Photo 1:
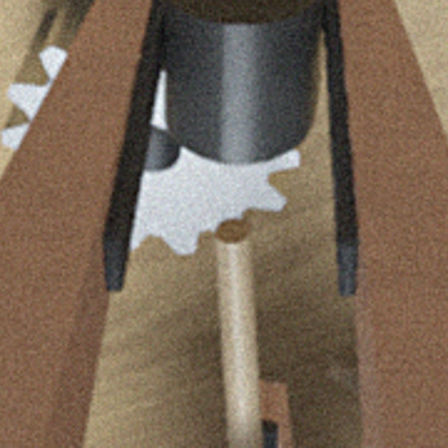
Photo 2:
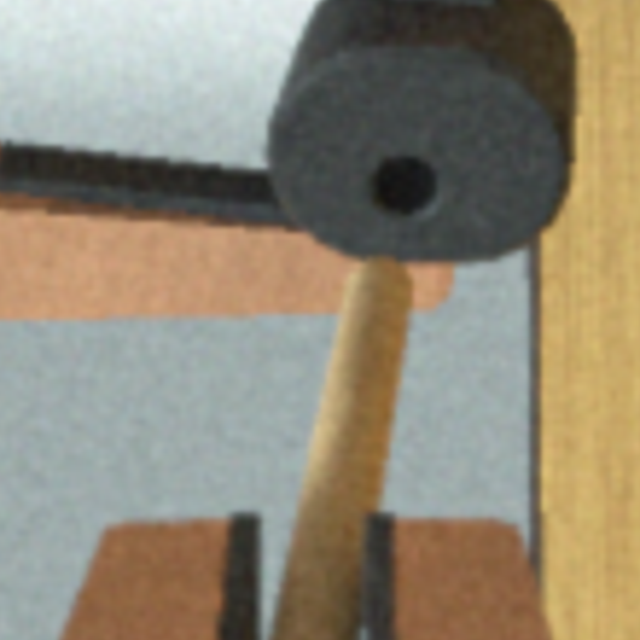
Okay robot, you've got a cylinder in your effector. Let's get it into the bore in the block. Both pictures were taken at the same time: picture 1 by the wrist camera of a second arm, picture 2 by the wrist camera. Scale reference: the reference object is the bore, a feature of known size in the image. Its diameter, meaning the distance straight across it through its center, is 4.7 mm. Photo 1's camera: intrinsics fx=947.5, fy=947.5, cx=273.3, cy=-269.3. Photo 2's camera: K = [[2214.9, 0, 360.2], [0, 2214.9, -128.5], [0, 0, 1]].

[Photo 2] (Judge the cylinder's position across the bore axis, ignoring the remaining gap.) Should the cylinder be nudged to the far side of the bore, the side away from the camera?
Yes
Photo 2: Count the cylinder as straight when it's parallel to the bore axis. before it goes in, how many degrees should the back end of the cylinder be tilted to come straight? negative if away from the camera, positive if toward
-4°
